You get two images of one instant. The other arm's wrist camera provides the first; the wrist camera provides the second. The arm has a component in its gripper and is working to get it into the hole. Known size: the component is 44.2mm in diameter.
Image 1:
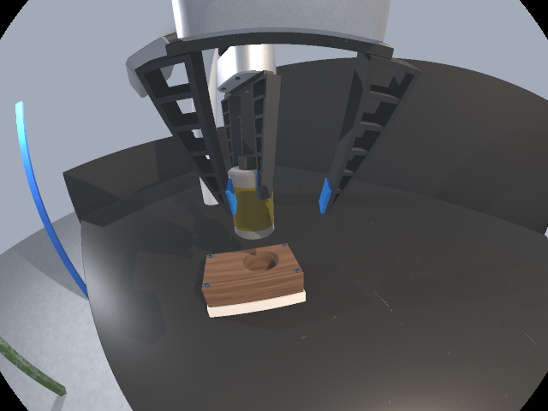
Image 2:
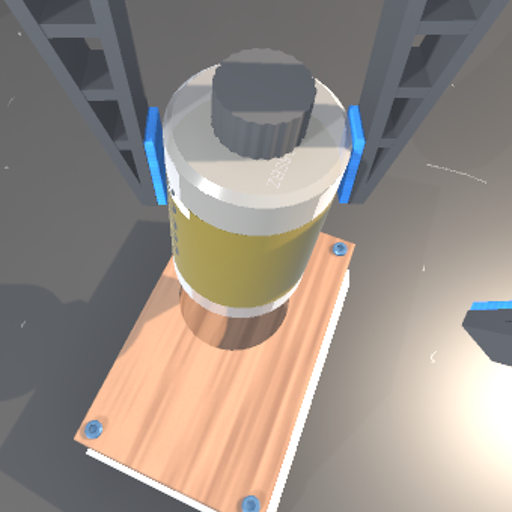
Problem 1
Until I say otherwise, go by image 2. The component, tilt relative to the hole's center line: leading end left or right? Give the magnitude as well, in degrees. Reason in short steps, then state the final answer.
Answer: Leading end at (239, 256)
50 mm back along its center line: (251, 173)
If it were straight, that would be at (237, 172)
The difference has a component of 13.7 px right
At about 3.82 px/mm, that's 13.7 / 3.82 = 3.6 mm
Its rear end leans asin(3.6 / 50) = 4° that way, so its leading end points left
Answer: 4° left
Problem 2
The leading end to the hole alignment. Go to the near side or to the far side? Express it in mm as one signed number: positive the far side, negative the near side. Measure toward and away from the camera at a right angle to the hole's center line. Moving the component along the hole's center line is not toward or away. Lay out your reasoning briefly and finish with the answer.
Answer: Image 2: leading end at (239, 256), hole at (234, 295)
Image 1: leading end at (254, 230), hole at (260, 260)
Let g be the gap along the axis, d the offset away from image 2's camera, and s the offset to the right in image 2
s ≈ 2.2 mm
In image 2 it looks 12.7 mm out along the axis: 0.37 g + 0.93 d - 0.01 s = 12.7
In image 1 it looks 34.8 mm out along the axis: 0.83 g + 0.27 d - 0.49 s = 34.8
Solving: g = 44.5 mm, d = -4.0 mm
Answer: 4.0
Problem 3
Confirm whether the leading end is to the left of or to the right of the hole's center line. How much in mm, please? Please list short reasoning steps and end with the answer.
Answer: Leading end at (239, 256), hole at (234, 295)
Gap along the axis ≈ 44.9 mm
Pushed straight in, it lands at (239, 304)
Its miss has a component of 5.4 px right
Scale that way ≈ 2.43 px/mm
Offset = 5.4 / 2.43 = 2.2 mm
Answer: 2.2 mm right
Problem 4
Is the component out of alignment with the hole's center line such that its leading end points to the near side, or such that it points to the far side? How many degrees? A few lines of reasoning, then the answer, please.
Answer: Leading end at (239, 256)
50 mm back along its center line: (251, 173)
If it were straight, that would be at (237, 172)
The difference has a component of 0.6 px to the near side
At about 3.14 px/mm, that's 0.6 / 3.14 = 0.2 mm
Its rear end leans asin(0.2 / 50) = 0° that way
Answer: 0°
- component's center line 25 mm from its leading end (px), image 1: (253, 209)
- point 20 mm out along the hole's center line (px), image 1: (259, 246)
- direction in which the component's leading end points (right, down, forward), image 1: [0.03, 0.92, 0.38]
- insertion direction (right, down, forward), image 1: [0.07, 0.94, 0.33]
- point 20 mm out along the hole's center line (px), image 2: (233, 275)
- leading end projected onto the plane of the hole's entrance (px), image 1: (259, 262)
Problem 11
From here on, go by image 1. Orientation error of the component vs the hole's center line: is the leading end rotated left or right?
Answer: left
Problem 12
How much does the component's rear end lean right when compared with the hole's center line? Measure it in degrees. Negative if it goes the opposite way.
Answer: 2
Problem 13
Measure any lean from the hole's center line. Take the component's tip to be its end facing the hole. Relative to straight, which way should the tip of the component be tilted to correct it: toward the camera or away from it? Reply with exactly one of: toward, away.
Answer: toward
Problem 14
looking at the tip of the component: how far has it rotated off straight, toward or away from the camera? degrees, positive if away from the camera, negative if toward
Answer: +4°
